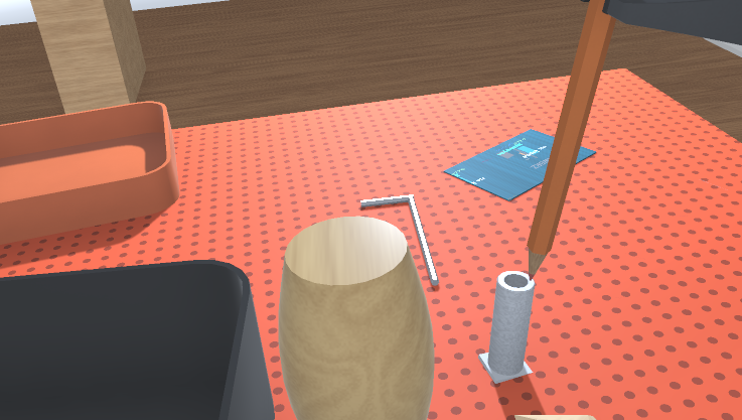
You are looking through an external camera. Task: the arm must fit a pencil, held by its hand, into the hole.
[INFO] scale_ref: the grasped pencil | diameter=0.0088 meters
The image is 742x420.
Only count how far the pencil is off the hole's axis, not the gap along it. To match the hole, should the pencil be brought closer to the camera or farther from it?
Farther
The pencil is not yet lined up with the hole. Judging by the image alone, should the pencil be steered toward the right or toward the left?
Toward the left
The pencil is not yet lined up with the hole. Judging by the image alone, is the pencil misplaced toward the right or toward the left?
Toward the right
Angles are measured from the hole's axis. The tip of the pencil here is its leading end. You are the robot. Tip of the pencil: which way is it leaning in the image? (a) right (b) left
b
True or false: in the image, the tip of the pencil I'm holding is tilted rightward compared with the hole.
False
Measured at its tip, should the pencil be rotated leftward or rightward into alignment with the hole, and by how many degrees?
Rightward, 6°
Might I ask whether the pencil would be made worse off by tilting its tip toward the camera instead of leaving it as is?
No
